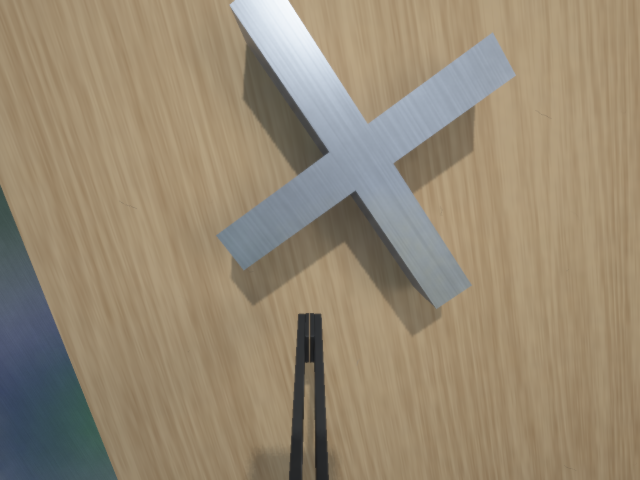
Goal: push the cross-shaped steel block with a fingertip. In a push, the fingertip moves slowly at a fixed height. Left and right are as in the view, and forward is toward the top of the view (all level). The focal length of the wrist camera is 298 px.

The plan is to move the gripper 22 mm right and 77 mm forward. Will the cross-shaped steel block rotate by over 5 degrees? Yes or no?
No
